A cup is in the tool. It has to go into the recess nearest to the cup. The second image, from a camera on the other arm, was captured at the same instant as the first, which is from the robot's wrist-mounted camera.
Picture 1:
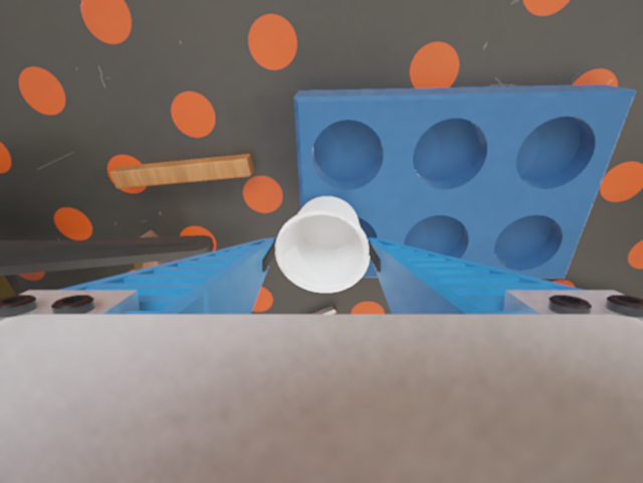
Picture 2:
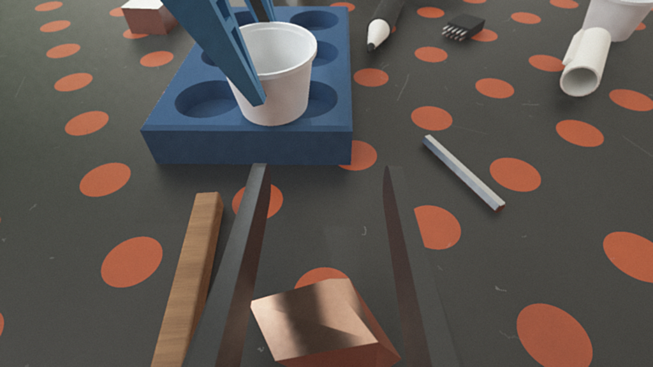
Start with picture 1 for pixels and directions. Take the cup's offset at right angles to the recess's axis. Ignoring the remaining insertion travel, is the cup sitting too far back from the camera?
No.
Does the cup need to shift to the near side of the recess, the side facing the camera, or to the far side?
far
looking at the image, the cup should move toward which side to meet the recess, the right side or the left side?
the right side
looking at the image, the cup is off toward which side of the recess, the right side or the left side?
the left side
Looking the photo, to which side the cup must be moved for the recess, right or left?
Right
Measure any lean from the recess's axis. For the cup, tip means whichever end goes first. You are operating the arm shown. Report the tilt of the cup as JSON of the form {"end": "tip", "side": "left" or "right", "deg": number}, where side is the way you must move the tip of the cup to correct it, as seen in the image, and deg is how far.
{"end": "tip", "side": "left", "deg": 3.5}
